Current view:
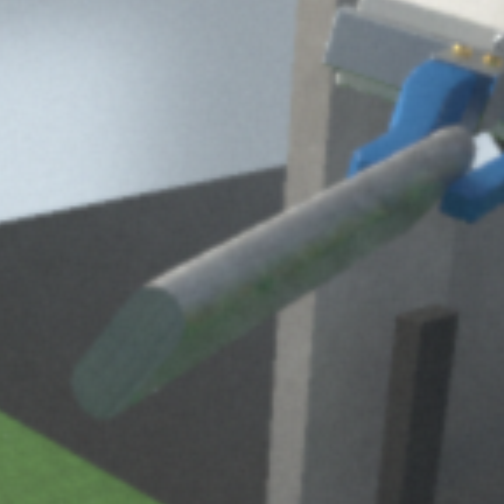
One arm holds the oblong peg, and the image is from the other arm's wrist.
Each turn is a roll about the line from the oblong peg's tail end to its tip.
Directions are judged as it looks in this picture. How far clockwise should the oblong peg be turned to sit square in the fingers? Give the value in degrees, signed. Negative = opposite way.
-25.5
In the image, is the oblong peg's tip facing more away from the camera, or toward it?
Toward
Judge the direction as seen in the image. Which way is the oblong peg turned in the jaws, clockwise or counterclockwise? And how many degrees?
25.5 degrees clockwise
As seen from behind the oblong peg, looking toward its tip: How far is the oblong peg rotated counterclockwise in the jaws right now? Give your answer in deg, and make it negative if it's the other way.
25.5
